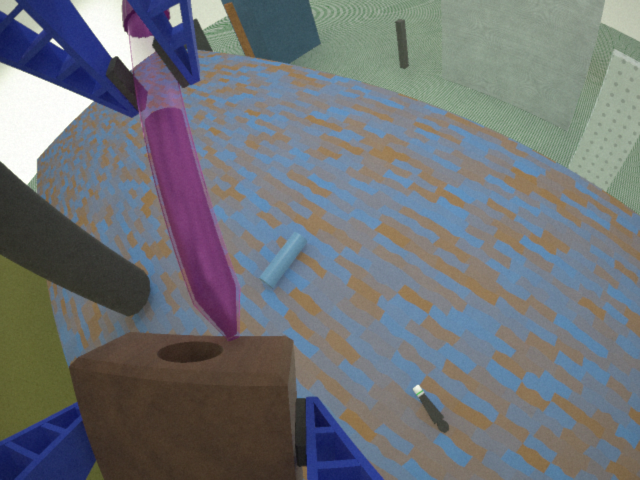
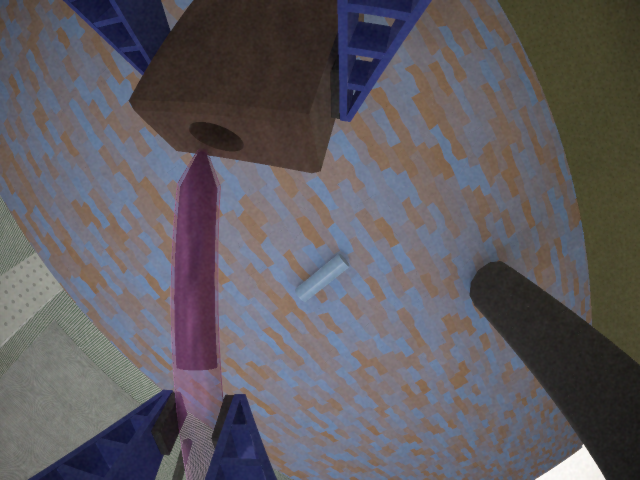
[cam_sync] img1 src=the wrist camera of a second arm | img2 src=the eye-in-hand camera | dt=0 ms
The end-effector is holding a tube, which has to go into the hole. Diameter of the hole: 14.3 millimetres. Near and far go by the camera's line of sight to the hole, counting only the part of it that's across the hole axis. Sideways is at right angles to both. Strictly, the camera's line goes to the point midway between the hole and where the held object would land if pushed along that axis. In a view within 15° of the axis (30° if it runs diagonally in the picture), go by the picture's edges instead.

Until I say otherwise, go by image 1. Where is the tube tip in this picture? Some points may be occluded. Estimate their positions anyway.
(233, 338)
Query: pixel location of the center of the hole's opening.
(190, 351)
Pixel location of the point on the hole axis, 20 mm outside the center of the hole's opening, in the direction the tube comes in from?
(182, 255)
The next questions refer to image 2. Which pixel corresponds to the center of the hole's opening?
(215, 137)
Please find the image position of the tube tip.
(202, 151)
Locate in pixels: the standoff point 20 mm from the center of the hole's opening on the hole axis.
(187, 216)
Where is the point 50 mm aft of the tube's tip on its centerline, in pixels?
(195, 345)
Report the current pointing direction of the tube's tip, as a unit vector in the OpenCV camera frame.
[-0.05, -0.97, 0.23]
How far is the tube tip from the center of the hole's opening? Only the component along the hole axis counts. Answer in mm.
0.6 mm
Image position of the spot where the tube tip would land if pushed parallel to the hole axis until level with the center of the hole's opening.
(203, 149)
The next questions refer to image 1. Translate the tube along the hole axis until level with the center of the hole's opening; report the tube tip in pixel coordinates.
(233, 340)
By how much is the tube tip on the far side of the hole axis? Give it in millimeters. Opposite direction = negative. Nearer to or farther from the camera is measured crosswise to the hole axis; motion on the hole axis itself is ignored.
+5.5
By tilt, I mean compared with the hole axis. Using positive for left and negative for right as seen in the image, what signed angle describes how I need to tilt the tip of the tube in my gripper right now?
17°
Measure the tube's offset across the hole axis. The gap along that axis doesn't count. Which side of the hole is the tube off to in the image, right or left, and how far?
Right, 9.9 mm
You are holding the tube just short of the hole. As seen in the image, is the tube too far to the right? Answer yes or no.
Yes
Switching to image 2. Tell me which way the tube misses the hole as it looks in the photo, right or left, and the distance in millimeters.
Left, 1.9 millimeters
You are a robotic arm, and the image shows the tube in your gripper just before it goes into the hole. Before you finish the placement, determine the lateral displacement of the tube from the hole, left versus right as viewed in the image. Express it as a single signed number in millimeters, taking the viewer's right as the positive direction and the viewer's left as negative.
-1.9 mm
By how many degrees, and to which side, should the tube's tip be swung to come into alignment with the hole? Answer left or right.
14 degrees, right
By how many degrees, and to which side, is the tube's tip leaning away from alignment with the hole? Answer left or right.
14 degrees, left
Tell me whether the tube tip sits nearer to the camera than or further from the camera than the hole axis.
Further
